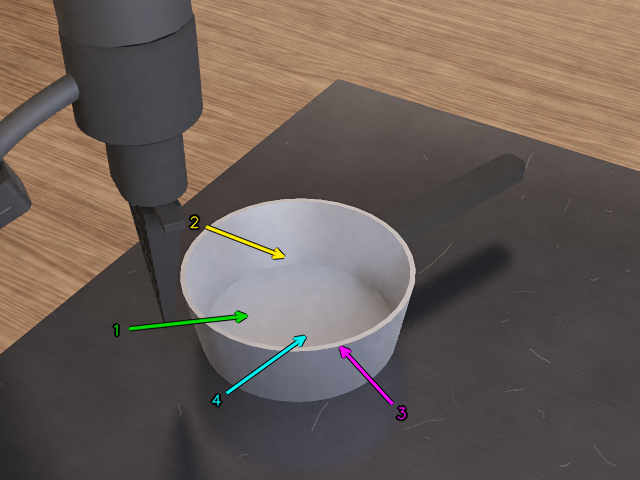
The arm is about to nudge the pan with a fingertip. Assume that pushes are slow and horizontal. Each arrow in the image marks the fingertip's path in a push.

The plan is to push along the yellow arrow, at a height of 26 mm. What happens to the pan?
It slides, and turns clockwise by about 10° (seen from above).

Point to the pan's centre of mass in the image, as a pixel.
[309, 301]
